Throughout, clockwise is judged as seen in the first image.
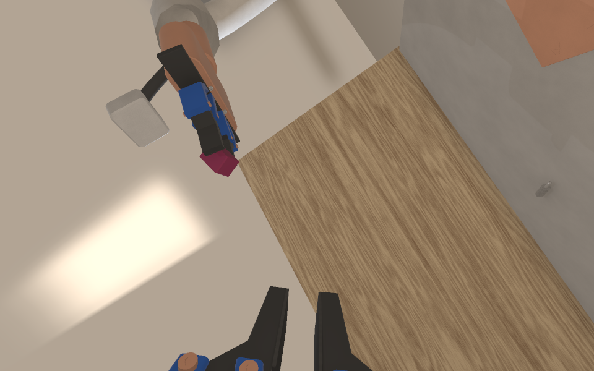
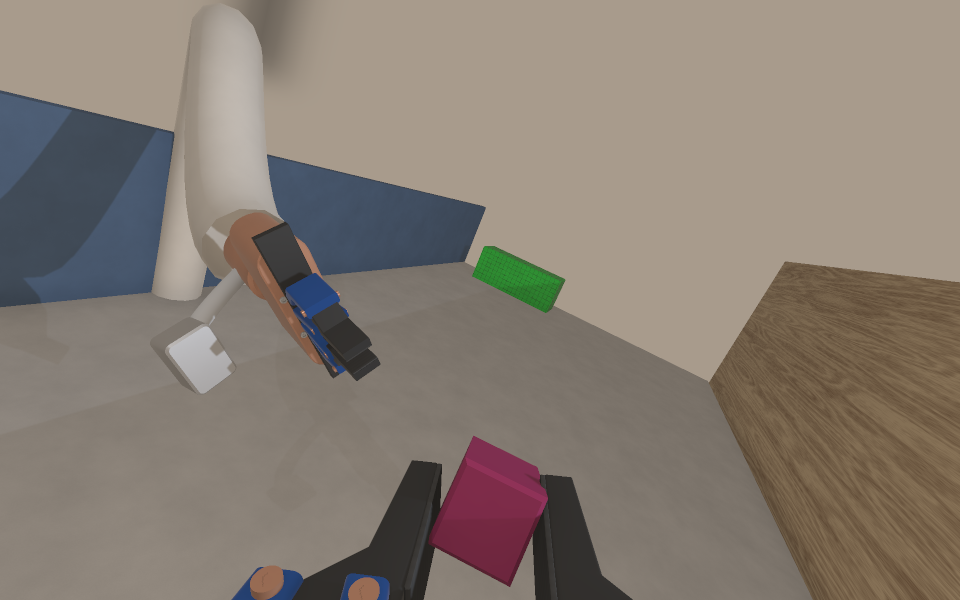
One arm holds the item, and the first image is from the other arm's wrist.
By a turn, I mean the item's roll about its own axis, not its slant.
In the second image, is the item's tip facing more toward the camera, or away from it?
Away

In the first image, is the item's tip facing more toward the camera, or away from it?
Toward

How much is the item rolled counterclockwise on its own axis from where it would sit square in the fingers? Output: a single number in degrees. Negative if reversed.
20

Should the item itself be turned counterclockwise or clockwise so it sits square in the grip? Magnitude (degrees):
Clockwise, 20°
